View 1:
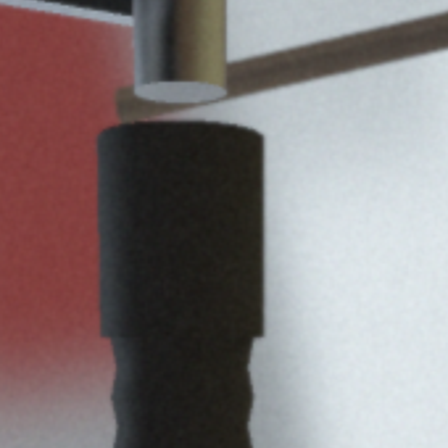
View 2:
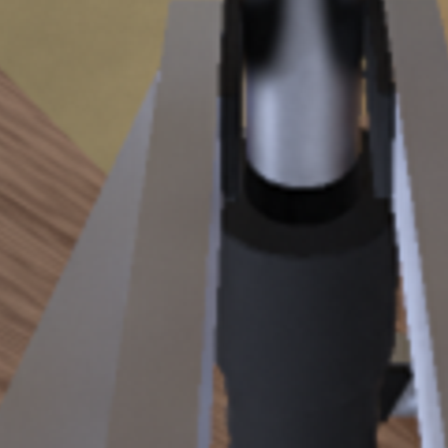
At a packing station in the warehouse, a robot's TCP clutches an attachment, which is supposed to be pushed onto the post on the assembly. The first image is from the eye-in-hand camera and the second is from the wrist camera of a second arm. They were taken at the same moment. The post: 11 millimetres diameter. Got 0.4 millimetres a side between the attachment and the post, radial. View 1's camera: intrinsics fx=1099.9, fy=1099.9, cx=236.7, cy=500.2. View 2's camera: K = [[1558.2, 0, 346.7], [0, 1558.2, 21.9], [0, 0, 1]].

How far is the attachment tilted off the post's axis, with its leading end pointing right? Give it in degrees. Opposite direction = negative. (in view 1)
0

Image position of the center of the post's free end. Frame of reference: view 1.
(180, 92)

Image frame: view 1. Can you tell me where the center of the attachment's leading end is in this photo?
(181, 136)

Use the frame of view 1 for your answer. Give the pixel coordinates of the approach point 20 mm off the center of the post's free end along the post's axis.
(181, 263)

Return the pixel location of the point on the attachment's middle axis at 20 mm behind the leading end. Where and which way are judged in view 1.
(182, 306)

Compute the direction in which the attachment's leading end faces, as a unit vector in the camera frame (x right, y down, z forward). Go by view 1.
[0.00, -0.99, -0.14]

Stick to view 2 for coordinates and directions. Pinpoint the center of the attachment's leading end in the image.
(303, 181)

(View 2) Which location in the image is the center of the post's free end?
(303, 145)

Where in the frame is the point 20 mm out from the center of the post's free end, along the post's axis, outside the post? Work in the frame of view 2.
(303, 280)

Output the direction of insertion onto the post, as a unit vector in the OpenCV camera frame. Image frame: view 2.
[0.02, -0.76, -0.65]

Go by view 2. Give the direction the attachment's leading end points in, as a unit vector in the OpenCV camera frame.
[0.02, -0.76, -0.65]

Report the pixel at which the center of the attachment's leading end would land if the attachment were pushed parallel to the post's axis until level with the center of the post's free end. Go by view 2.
(303, 145)

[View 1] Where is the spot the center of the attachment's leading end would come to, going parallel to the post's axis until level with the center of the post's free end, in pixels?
(180, 92)

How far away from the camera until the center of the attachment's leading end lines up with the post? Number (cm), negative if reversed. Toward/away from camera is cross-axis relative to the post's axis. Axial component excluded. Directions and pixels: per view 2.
0.00
